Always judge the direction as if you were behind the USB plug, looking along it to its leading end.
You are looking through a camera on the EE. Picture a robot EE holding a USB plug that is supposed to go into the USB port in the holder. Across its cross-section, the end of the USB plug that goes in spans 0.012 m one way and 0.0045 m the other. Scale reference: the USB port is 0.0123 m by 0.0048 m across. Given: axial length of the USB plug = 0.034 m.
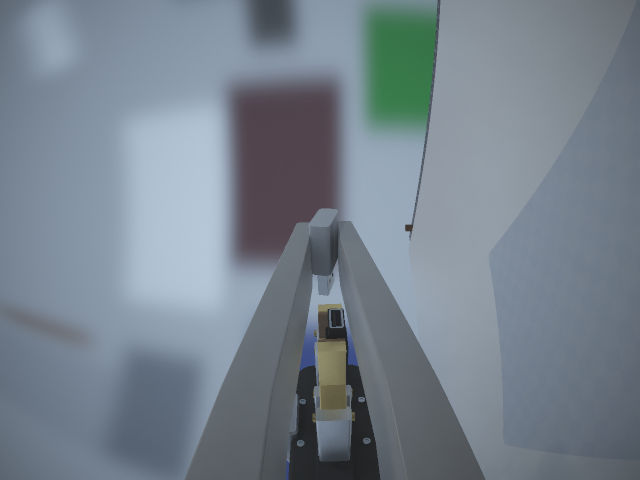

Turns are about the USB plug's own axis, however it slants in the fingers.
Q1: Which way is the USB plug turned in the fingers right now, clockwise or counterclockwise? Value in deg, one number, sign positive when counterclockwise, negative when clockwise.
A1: -14.8
